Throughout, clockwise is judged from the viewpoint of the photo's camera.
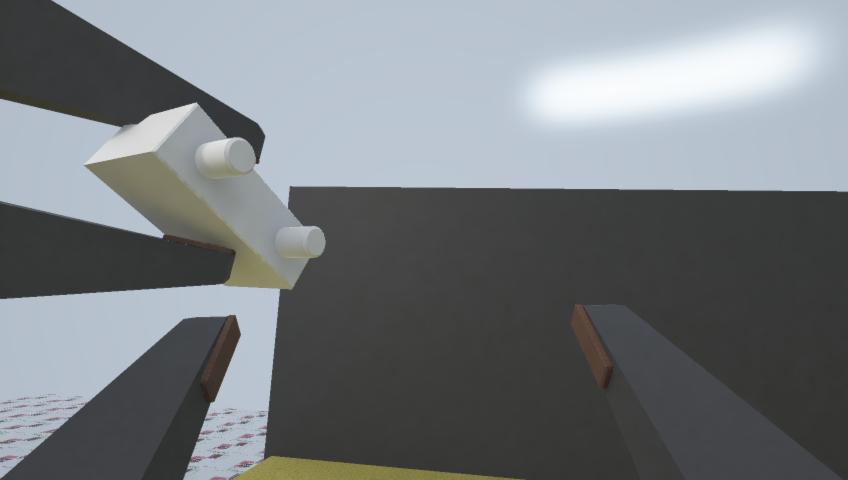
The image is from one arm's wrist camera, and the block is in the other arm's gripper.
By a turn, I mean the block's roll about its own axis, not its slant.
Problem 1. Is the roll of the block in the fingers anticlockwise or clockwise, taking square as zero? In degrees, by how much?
29.2° clockwise
